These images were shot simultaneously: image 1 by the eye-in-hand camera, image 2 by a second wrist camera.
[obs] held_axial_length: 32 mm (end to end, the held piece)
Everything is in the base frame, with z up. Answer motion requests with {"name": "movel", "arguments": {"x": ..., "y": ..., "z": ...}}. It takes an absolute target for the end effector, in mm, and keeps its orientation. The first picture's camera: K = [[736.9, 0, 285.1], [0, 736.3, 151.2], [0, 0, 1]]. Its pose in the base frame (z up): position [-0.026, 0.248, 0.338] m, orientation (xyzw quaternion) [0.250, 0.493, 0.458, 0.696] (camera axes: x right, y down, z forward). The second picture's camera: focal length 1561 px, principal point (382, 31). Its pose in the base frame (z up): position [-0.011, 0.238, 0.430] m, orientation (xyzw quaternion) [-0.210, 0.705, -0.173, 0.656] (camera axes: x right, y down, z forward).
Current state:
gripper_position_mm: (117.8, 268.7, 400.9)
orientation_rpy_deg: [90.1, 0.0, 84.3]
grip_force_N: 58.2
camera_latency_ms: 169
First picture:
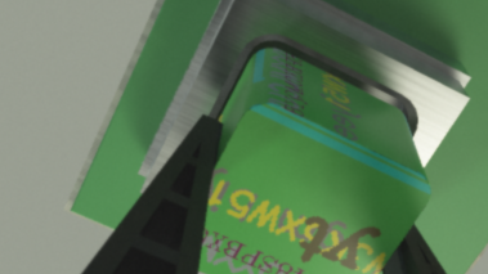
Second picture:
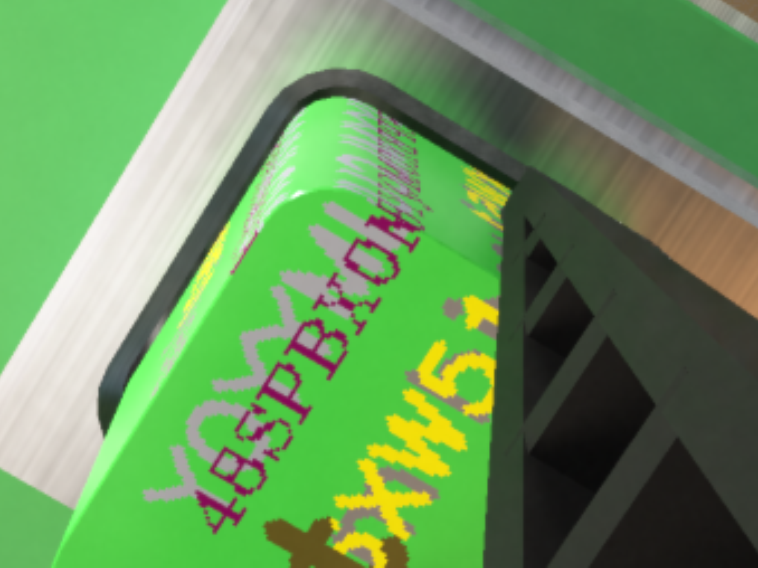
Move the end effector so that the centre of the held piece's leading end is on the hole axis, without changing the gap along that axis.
{"name": "movel", "arguments": {"x": 117.8, "y": 268.9, "z": 400.7}}
